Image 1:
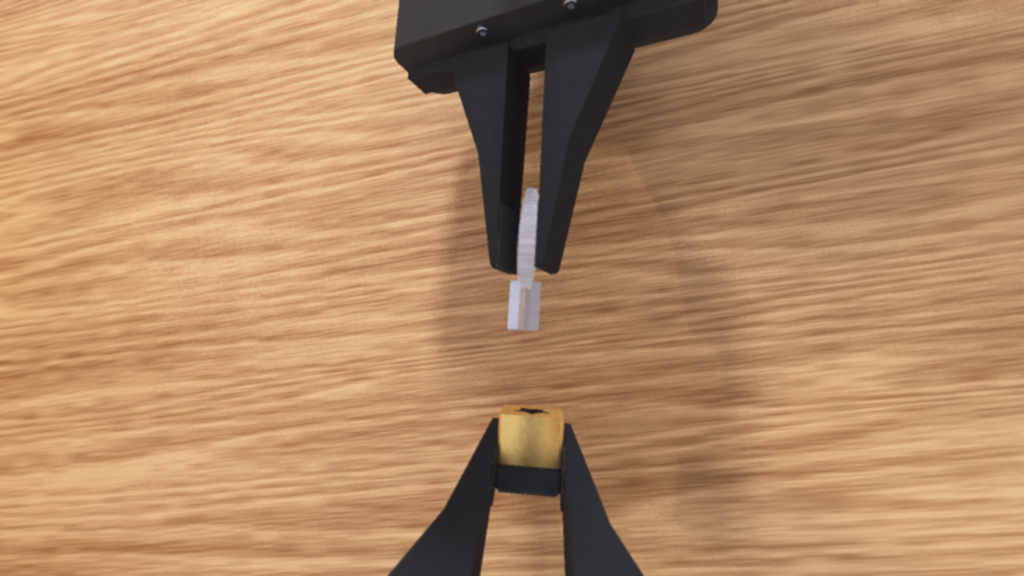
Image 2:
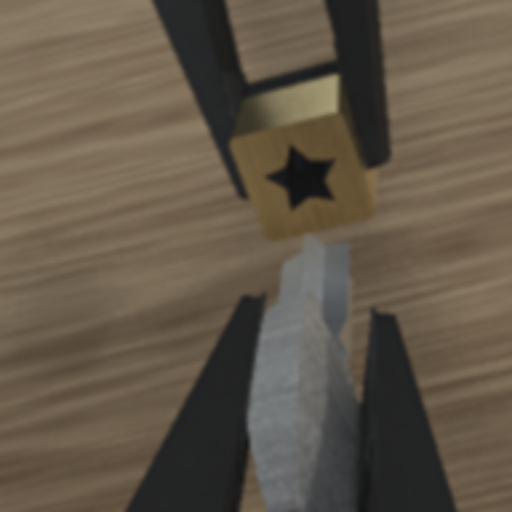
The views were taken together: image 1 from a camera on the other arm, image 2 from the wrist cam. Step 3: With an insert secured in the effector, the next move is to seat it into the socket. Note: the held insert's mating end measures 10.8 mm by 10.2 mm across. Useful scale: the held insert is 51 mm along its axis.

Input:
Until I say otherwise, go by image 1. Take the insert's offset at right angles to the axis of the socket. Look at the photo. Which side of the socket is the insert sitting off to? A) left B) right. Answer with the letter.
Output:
A
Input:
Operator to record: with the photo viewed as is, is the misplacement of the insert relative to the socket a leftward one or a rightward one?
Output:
Leftward
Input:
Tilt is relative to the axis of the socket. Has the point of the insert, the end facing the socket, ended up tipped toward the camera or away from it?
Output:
Toward the camera
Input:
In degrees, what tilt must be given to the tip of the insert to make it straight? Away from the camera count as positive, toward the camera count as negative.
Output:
+1.8°
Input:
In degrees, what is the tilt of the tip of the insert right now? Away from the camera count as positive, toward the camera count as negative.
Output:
-1.8°
